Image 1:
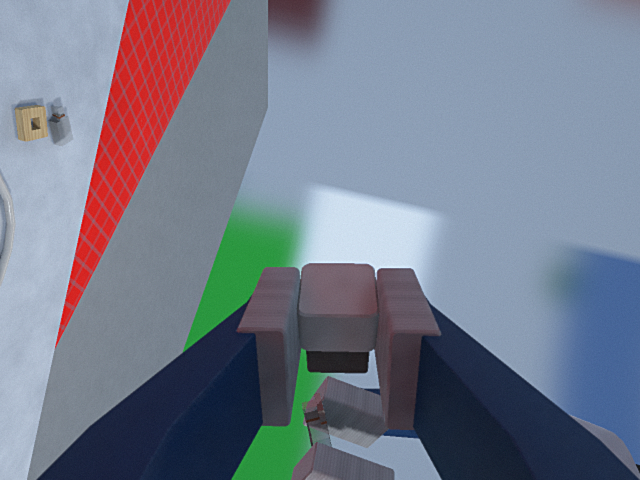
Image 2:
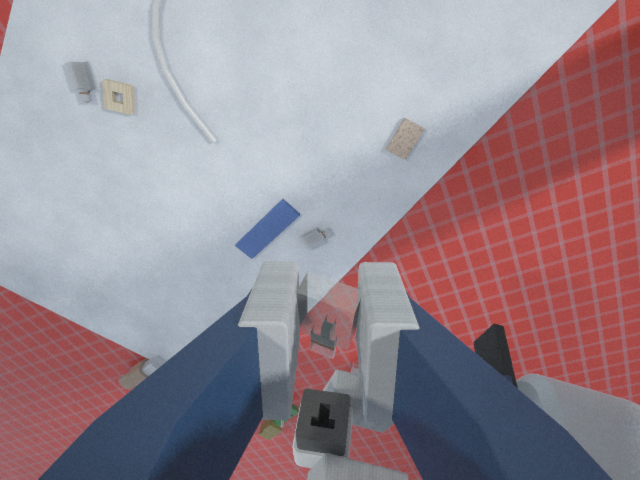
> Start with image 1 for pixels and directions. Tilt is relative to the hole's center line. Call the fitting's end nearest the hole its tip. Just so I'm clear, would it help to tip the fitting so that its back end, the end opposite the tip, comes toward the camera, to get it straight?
No
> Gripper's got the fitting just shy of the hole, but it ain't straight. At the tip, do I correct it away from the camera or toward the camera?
Toward
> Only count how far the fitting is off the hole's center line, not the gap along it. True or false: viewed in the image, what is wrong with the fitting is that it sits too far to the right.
False
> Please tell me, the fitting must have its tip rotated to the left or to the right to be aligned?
To the right.
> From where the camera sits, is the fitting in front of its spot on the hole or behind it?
behind
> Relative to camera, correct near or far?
Near
